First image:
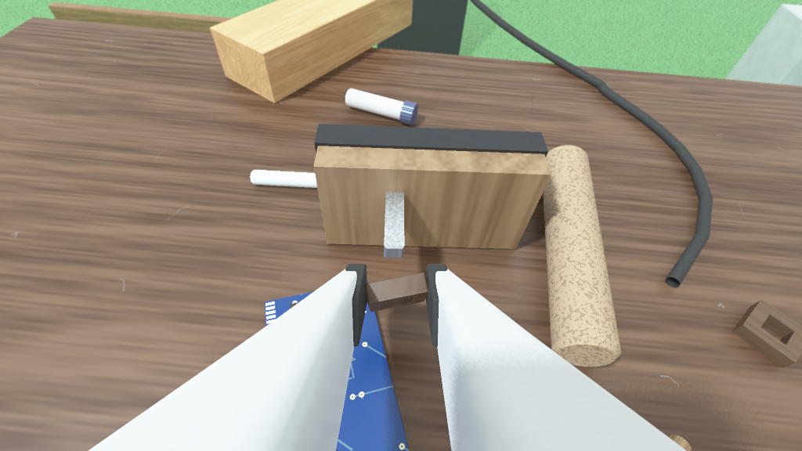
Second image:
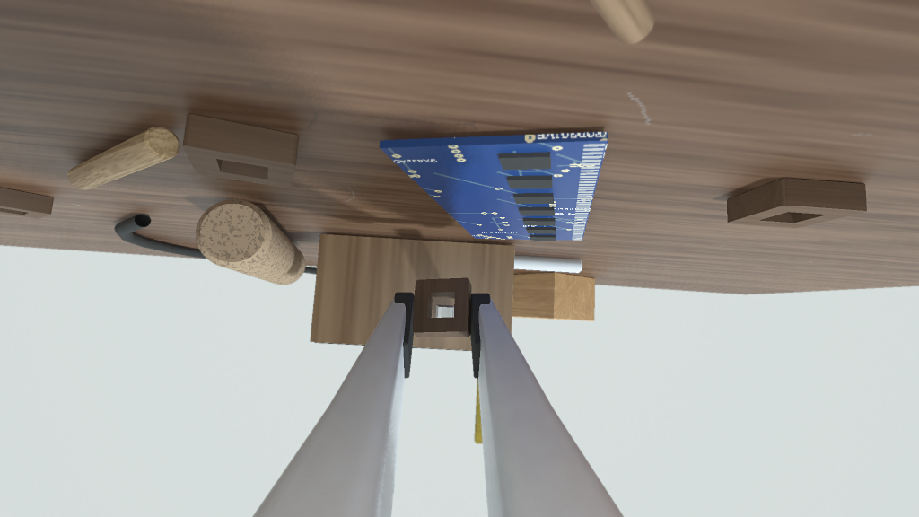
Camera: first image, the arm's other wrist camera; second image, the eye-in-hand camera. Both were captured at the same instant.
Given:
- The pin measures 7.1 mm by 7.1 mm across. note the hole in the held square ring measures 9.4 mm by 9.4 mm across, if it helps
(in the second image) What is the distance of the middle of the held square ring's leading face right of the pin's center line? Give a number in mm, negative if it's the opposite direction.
-0.3
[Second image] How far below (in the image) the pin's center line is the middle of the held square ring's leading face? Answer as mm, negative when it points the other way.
-1.3
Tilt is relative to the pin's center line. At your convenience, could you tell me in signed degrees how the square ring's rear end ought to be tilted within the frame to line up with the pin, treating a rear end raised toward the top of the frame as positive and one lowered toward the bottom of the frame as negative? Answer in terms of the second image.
-19.0°
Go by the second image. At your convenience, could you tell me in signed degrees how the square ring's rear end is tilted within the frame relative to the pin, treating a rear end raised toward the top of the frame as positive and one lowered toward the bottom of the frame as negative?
+19.0°
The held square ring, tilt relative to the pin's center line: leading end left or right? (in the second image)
Right
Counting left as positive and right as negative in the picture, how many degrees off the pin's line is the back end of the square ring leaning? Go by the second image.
11.2°
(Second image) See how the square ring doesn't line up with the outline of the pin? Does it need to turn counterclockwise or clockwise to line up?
clockwise
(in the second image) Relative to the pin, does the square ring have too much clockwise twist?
No.
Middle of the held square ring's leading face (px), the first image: [394, 283]
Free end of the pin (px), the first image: [393, 253]
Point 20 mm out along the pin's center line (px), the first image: [393, 303]
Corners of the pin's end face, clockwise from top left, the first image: [386, 248], [402, 248], [401, 257], [385, 257]
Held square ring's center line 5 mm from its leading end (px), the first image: [397, 298]
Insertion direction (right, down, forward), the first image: [0.00, -0.78, 0.63]
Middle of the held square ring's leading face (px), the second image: [444, 310]
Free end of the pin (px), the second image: [445, 314]
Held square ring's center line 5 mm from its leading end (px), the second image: [441, 306]
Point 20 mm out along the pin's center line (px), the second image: [445, 314]
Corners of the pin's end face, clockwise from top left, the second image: [438, 306], [452, 307], [451, 322], [437, 321]
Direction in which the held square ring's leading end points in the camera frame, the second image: [0.16, 0.44, 0.88]
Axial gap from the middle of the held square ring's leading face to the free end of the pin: 11.8 mm
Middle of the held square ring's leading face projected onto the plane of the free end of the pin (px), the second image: [444, 311]
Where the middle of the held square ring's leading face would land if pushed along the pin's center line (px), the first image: [394, 255]
